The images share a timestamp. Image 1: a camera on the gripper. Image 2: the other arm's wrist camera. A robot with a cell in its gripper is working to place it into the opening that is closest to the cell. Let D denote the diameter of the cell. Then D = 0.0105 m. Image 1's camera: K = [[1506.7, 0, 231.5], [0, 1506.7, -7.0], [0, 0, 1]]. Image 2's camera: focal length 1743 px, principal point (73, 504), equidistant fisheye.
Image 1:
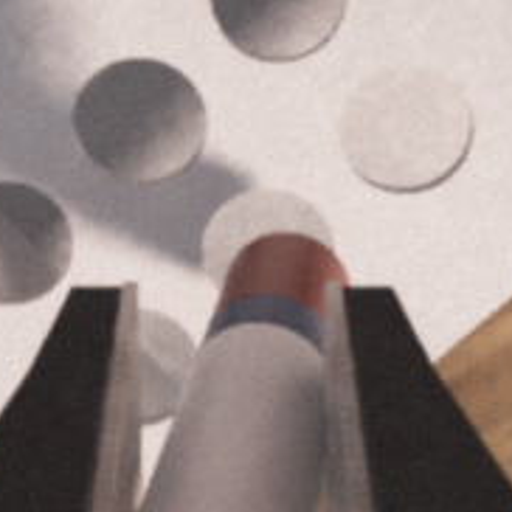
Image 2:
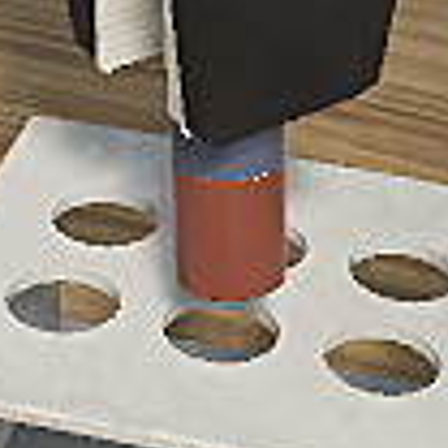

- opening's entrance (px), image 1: (268, 251)
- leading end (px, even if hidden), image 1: (288, 289)
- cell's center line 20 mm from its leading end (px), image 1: (256, 408)
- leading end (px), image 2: (231, 278)
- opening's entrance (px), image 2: (221, 327)
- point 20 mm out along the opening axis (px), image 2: (236, 151)
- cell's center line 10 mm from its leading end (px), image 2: (228, 182)
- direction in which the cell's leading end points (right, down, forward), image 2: [0.07, 0.82, 0.57]
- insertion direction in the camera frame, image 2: [-0.02, 0.75, 0.66]
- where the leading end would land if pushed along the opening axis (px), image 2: (226, 337)
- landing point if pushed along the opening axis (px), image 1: (285, 256)
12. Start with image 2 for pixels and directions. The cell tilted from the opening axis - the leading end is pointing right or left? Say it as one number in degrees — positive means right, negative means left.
6
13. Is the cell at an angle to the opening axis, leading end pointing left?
no
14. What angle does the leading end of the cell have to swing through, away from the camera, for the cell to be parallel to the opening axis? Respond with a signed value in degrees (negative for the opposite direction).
6
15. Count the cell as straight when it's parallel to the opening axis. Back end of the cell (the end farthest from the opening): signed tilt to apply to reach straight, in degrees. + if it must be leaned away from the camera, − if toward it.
-6°
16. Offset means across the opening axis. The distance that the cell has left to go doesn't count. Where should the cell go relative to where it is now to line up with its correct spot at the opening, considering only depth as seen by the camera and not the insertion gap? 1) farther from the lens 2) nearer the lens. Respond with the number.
1
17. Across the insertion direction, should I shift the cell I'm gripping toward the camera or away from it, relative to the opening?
I should shift it away from the camera.
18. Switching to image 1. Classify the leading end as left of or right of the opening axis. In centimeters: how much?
0.1 cm right
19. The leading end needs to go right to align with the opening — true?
no
